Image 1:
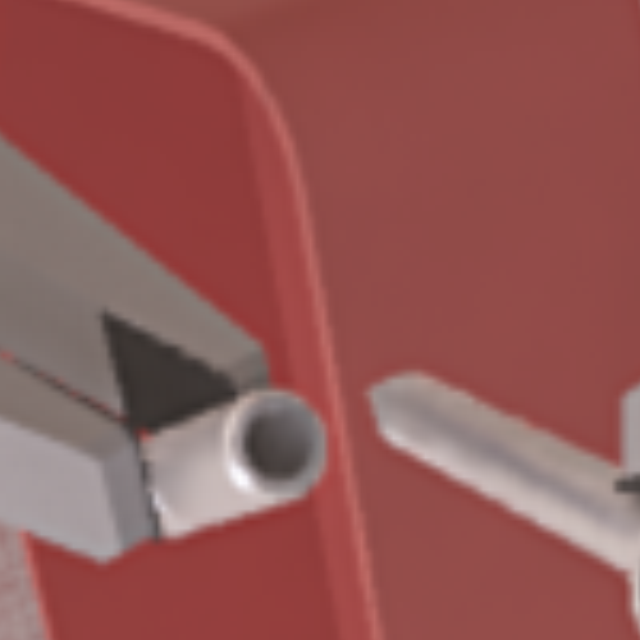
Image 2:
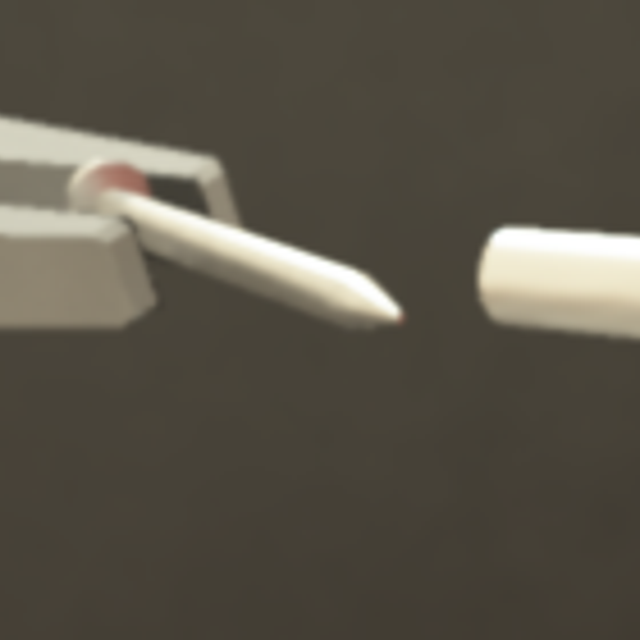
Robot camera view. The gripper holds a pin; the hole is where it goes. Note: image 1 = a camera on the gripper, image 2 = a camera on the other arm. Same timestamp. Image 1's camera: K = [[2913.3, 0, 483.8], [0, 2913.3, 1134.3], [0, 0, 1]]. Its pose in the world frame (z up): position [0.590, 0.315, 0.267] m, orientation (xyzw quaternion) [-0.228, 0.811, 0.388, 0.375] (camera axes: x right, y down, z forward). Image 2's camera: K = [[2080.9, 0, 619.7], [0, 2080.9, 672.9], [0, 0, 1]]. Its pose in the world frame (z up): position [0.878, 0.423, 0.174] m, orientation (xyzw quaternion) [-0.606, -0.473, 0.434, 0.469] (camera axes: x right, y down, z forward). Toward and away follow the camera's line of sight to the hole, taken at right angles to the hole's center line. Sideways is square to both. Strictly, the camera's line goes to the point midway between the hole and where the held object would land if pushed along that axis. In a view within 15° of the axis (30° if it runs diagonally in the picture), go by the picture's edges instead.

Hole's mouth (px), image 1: (277, 445)
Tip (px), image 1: (374, 391)
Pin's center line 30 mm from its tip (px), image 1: (558, 486)
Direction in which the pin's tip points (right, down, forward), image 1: [-0.37, -0.39, 0.84]
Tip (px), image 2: (400, 317)
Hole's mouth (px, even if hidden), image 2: (505, 277)
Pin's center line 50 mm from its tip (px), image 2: (117, 214)
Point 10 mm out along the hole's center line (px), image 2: (407, 268)
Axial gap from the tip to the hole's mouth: 10.0 mm
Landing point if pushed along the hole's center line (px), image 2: (497, 328)
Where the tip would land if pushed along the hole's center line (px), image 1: (323, 410)
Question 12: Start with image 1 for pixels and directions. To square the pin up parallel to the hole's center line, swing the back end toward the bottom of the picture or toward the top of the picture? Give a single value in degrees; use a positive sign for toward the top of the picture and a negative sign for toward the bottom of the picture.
16
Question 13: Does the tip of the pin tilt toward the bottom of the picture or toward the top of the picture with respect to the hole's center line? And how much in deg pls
Up, 16 degrees
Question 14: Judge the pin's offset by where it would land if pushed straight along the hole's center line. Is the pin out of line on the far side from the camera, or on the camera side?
On the far side from the camera, 3.9 mm.
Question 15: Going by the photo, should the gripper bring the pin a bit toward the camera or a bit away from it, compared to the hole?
A bit toward the camera, 3.9 mm.
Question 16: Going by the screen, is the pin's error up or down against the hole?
The error is up on the screen.
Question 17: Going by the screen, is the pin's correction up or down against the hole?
The correction is down on the screen.
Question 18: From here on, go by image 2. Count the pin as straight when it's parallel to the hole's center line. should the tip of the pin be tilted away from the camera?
yes
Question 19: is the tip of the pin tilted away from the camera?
no
